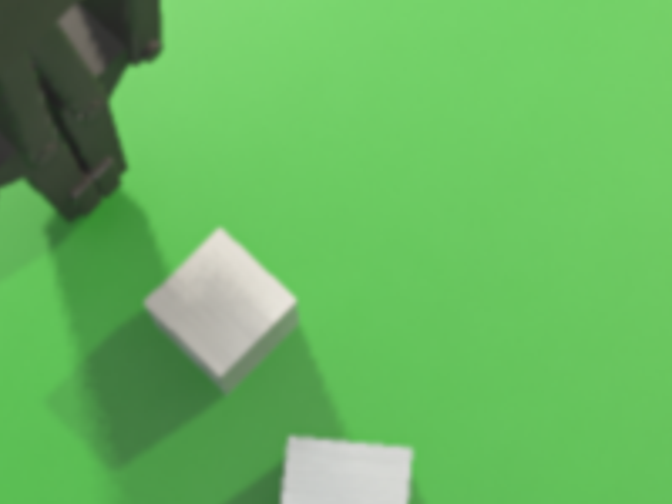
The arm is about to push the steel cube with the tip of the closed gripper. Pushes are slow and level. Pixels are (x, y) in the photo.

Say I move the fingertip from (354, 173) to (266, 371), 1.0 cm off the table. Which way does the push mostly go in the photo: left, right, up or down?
down

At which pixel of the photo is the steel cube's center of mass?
(224, 313)

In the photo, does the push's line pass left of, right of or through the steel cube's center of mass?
Right of it

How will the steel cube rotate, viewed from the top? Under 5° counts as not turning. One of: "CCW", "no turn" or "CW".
CW
